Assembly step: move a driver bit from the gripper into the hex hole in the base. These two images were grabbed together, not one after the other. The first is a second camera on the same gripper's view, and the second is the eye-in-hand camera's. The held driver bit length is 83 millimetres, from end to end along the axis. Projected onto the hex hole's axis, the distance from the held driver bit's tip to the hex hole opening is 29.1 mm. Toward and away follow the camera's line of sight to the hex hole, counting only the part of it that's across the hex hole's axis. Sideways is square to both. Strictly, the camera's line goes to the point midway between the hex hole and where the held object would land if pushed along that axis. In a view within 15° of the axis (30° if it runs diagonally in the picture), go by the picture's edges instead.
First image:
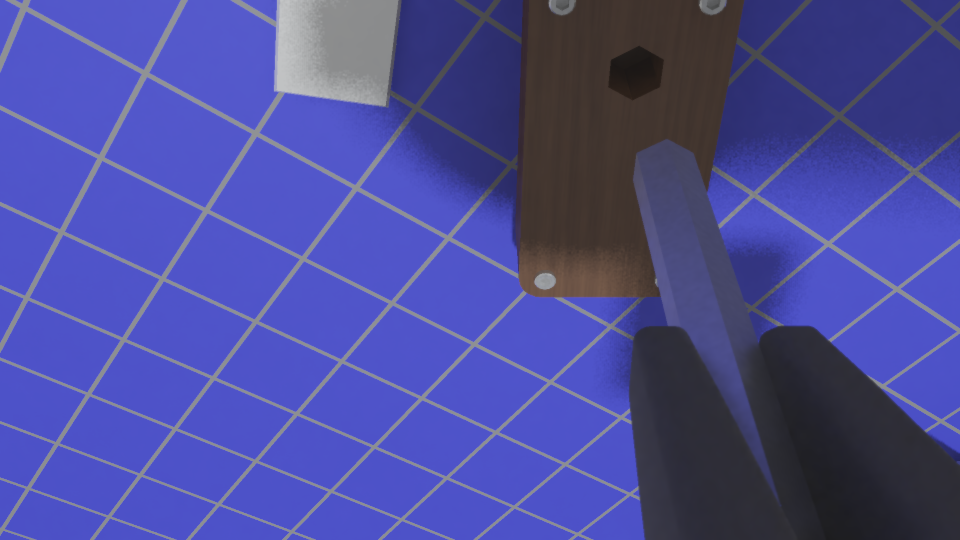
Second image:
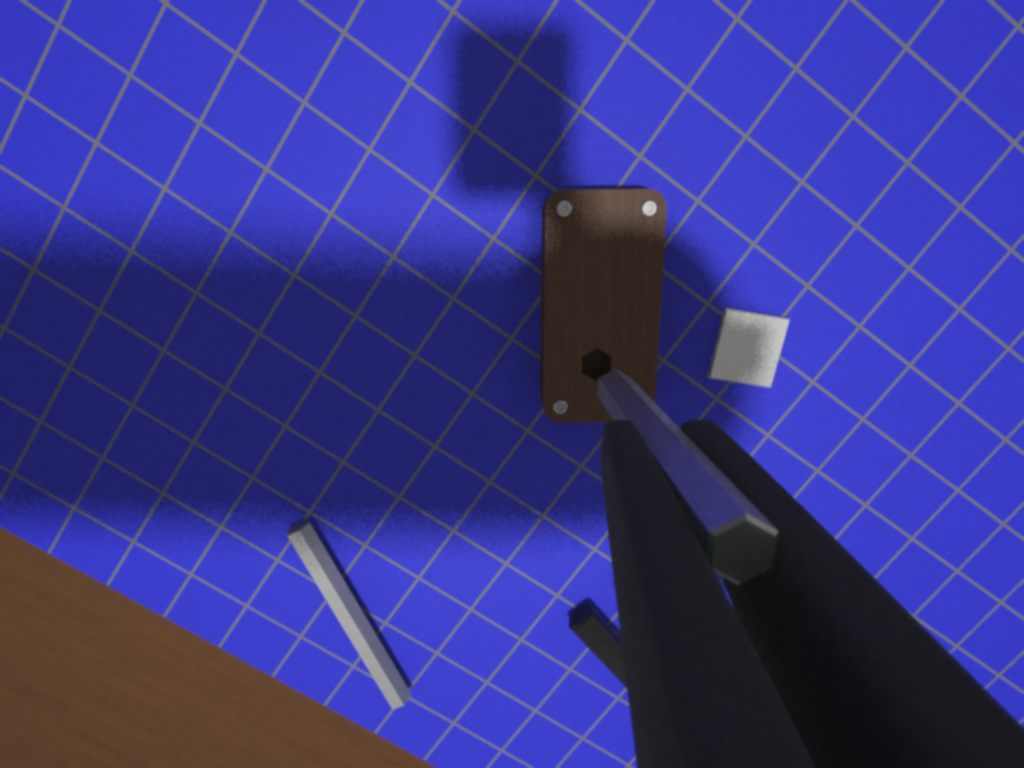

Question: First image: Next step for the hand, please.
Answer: It's lined up and straight, so push it straight in.
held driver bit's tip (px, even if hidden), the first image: (662,164)
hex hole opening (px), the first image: (635,73)
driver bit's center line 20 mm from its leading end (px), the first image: (685,245)
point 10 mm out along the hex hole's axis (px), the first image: (644,101)
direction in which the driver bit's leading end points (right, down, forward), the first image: [0.00, -0.63, 0.78]
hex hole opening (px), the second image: (596,364)
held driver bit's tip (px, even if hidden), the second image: (613,386)
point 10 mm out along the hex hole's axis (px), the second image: (601,371)
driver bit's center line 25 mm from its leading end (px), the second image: (635,413)
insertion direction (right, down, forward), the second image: [-0.01, -0.23, 0.97]
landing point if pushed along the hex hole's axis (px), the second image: (596,364)
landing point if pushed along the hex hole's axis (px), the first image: (635,74)
